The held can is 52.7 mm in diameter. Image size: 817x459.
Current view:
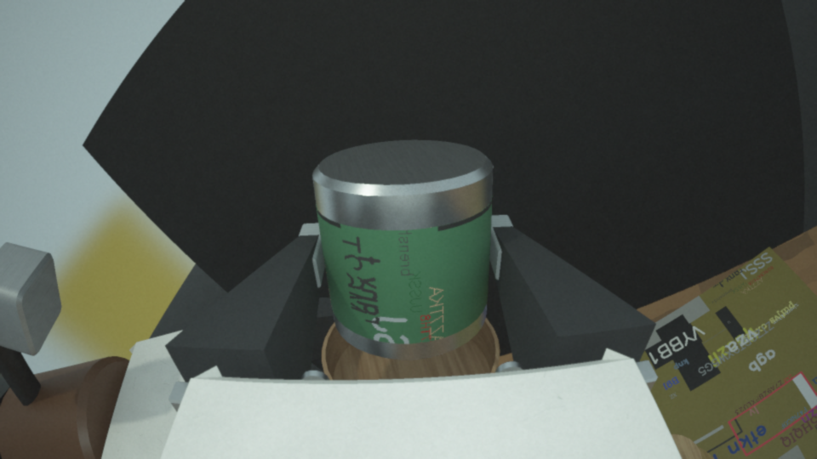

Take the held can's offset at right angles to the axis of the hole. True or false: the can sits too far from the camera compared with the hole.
True

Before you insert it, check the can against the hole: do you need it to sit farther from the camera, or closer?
Closer

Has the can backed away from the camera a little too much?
Yes

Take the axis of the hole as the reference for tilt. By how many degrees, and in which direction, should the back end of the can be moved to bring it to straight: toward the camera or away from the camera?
7°, toward the camera

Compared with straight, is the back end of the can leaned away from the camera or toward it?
Away from the camera

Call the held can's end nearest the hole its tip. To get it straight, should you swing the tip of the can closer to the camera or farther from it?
farther
